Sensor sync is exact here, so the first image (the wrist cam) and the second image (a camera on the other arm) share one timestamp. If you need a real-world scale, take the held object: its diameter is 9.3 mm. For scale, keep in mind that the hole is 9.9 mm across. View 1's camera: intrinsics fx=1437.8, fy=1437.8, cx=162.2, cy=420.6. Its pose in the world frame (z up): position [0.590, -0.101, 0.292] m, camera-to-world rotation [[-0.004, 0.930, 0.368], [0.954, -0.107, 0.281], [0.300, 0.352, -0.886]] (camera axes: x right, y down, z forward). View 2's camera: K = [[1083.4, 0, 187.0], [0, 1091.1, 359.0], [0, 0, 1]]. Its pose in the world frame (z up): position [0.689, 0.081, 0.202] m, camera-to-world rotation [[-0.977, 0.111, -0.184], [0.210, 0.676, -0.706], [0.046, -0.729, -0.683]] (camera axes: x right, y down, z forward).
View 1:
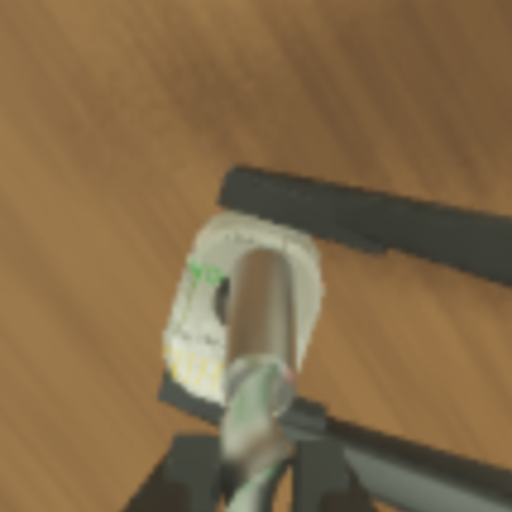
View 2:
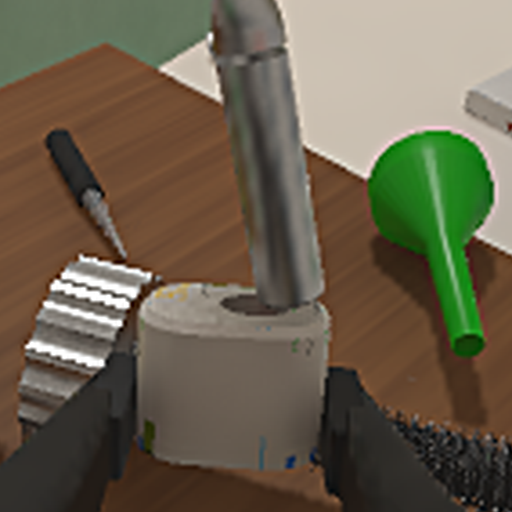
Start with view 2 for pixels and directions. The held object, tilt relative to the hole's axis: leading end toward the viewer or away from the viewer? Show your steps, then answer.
If it were straight, the held object would be seen about 73° from end-on
It's seen about 69° from end-on
Its rear end leans 73 - 69 = 4° toward the viewer, so its leading end points away from the viewer
Answer: Away
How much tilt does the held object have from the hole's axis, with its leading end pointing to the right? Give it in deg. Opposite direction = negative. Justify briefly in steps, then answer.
Leading end at (291, 299)
30 mm back along its center line: (255, 80)
If it were straight, that would be at (310, 74)
The difference has a component of 54.6 px to the left
At about 7.86 px/mm, that's 54.6 / 7.86 = 6.9 mm
Its rear end leans asin(6.9 / 30) = 13° that way, so its leading end points to the right
Answer: 13
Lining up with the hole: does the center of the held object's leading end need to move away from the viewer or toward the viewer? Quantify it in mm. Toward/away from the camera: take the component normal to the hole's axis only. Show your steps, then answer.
Leading end at (291, 299), hole at (255, 305)
Gap along the axis ≈ 1.5 mm
Pushed straight in, it lands at (291, 309)
Its miss has a component of 1.6 px toward the viewer
Scale that way ≈ 2.18 px/mm
Offset = 1.6 / 2.18 = 0.7 mm
Answer: Away, 0.7 mm
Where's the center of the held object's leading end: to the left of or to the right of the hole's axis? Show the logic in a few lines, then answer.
Leading end at (291, 299), hole at (255, 305)
Gap along the axis ≈ 1.5 mm
Pushed straight in, it lands at (291, 309)
Its miss has a component of 35.9 px to the right
Scale that way ≈ 7.22 px/mm
Offset = 35.9 / 7.22 = 5.0 mm
Answer: Right
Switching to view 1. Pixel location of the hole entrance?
(246, 303)
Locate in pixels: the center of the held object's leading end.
(262, 274)
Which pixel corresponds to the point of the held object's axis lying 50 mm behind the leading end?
(256, 461)
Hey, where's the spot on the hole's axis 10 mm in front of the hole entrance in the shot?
(244, 318)
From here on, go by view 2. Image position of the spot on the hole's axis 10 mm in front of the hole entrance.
(260, 234)
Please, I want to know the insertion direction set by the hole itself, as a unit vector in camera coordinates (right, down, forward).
[-0.05, 0.94, 0.35]
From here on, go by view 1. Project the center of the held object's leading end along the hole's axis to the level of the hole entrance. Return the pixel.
(262, 273)
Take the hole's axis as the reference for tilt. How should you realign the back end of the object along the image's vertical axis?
Tilt it up
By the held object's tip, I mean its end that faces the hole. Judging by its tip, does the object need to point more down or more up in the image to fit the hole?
down
